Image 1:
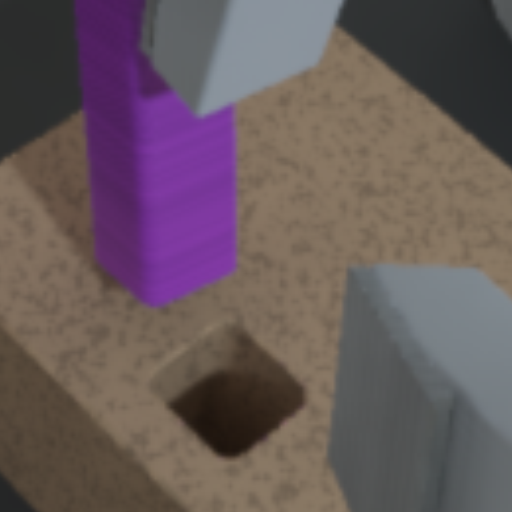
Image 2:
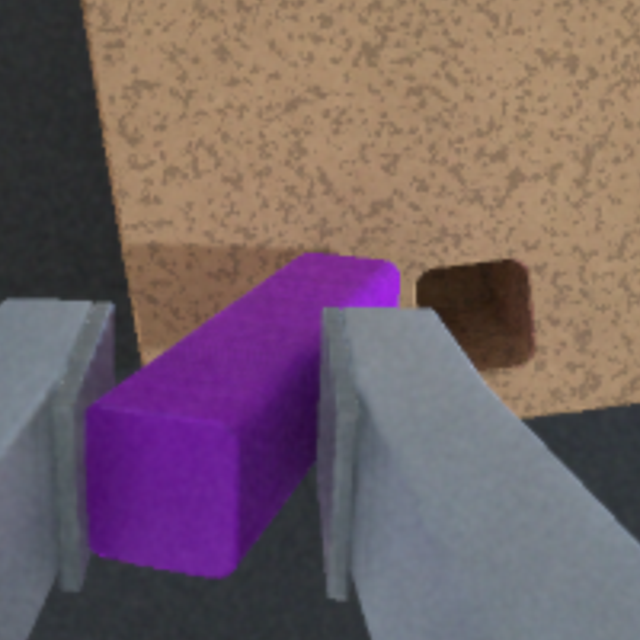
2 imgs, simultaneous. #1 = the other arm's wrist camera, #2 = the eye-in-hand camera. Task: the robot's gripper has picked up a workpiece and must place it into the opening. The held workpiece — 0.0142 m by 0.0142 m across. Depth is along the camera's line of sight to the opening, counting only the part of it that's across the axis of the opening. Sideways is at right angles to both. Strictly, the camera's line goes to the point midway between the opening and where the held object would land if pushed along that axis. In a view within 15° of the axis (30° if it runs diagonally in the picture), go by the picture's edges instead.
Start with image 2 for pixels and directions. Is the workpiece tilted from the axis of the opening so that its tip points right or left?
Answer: right
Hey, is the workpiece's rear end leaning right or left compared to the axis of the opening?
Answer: left
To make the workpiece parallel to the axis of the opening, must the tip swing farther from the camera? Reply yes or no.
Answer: no
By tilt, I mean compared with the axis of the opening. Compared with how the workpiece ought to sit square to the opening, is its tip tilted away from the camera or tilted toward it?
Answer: Away from the camera
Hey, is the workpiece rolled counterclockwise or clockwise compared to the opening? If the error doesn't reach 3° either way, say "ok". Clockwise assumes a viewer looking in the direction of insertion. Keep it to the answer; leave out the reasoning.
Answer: clockwise
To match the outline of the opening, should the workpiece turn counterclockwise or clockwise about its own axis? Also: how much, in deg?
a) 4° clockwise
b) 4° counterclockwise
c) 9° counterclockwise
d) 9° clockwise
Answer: c
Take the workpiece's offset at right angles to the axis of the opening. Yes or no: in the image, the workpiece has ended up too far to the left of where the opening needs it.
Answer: Yes
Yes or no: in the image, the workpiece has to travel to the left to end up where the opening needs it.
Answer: No
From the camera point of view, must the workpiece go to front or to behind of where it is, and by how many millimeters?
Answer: To behind, 8.9 mm
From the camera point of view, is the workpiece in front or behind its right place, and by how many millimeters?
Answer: In front, 8.9 mm
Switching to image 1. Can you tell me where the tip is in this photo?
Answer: [165, 262]
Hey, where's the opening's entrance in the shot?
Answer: [229, 387]
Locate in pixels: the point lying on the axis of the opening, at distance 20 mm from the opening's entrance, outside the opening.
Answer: [254, 298]
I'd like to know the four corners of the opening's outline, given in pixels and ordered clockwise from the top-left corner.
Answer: [142, 380], [230, 314], [315, 395], [228, 465]
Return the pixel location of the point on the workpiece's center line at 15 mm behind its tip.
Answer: [161, 166]
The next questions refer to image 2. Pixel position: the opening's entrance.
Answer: [475, 319]
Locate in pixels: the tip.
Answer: [345, 308]
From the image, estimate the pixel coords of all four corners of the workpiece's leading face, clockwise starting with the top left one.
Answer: [295, 250], [401, 261], [394, 366], [290, 353]
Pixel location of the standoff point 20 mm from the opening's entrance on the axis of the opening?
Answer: [502, 371]
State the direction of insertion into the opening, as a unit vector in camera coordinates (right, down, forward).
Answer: [-0.02, -0.36, 0.93]
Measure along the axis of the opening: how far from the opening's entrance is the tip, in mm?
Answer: 3.3 mm
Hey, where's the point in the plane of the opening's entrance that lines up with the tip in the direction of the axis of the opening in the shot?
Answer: [343, 301]
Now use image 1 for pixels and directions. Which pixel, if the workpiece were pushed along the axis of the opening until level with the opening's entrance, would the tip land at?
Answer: [162, 277]
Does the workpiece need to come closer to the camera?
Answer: Yes.
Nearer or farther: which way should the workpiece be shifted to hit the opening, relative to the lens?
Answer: Nearer
